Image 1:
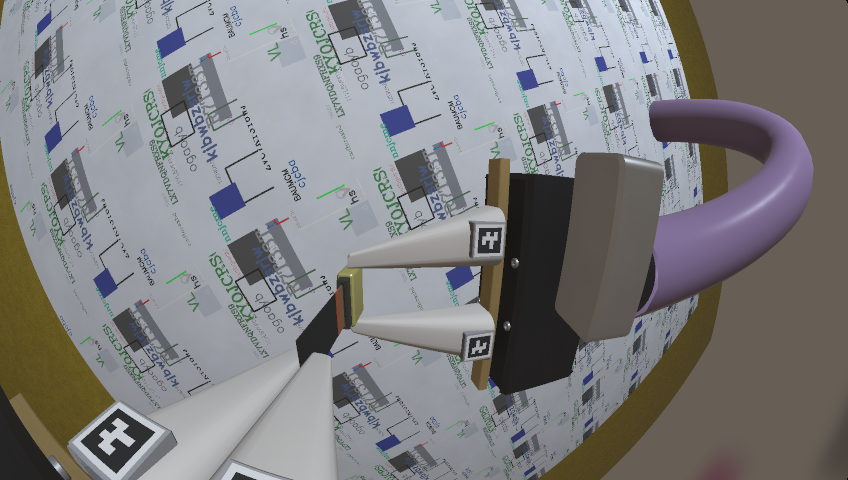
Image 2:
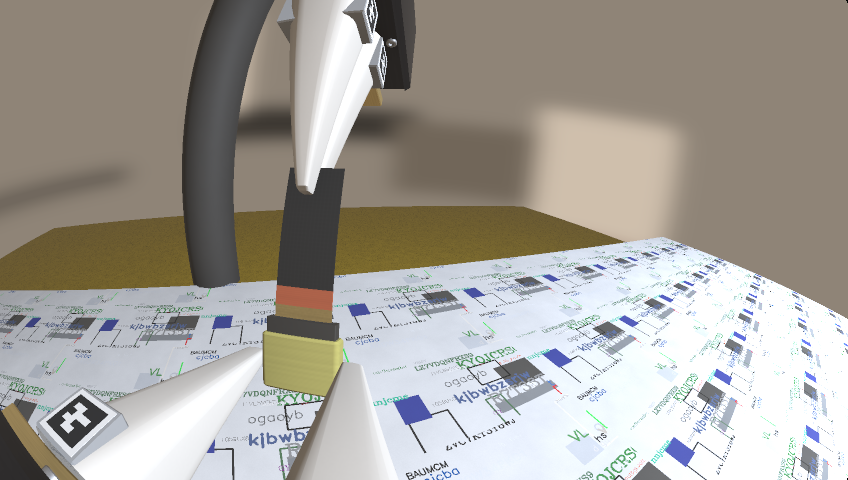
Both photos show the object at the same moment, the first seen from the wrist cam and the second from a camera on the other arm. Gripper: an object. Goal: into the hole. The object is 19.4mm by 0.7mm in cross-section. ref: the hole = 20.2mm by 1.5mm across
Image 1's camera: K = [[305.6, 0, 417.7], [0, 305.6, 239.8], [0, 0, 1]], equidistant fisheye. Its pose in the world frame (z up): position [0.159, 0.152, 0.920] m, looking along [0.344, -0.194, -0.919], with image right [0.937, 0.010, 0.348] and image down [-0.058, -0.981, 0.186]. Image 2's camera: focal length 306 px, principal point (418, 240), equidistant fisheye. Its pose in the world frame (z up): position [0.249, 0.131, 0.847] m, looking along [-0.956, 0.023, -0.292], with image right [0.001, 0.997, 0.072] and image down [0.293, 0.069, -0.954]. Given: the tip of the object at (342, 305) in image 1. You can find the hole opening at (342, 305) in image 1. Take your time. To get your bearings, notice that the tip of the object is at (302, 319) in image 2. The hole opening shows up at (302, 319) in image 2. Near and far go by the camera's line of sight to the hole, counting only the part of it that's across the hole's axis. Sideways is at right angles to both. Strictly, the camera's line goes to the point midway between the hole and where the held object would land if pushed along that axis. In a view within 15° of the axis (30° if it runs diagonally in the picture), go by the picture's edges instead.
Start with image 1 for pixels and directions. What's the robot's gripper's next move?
It's lined up and straight, so push it straight in.
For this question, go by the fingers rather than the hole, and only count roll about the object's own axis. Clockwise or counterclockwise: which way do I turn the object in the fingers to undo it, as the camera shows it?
clockwise
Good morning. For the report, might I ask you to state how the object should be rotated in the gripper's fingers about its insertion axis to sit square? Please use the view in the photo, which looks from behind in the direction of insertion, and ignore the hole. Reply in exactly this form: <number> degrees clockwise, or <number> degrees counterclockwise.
3 degrees clockwise
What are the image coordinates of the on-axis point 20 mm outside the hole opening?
(328, 325)
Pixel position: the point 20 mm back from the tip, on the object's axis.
(328, 326)
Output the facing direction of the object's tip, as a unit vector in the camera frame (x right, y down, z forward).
[0.04, -0.19, 0.98]
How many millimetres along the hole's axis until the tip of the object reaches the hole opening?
0.2 mm
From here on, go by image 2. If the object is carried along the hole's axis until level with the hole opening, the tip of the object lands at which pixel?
(302, 319)
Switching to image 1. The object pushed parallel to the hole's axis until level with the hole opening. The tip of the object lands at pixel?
(342, 305)
